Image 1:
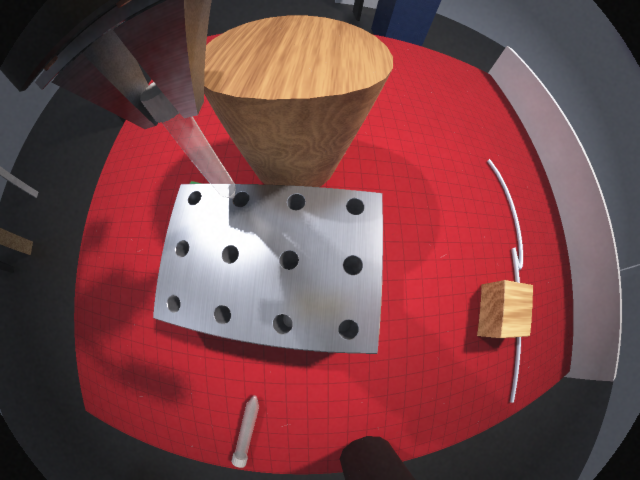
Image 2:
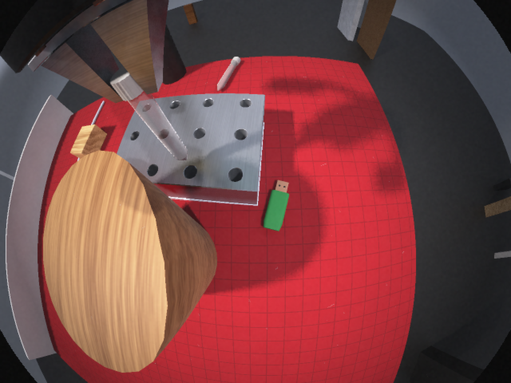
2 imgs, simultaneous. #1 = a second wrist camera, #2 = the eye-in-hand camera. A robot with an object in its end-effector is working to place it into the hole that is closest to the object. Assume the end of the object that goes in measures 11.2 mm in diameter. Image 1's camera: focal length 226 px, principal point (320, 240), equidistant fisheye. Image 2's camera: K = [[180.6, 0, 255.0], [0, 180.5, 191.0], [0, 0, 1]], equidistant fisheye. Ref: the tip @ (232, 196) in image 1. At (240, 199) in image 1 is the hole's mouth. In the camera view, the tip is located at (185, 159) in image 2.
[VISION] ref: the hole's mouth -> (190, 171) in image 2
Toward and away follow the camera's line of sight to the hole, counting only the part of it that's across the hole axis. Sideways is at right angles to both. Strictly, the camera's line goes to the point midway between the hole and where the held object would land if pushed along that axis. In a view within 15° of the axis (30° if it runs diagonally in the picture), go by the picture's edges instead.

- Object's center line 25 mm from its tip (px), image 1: (217, 175)
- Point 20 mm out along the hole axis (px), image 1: (231, 185)
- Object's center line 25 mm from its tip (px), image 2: (172, 142)
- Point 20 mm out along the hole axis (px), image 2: (181, 161)
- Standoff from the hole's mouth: 14.2 mm
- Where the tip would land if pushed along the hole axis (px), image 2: (191, 166)
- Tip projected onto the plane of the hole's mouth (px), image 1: (239, 205)
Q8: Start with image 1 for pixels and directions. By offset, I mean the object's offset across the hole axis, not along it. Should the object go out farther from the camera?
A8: Yes
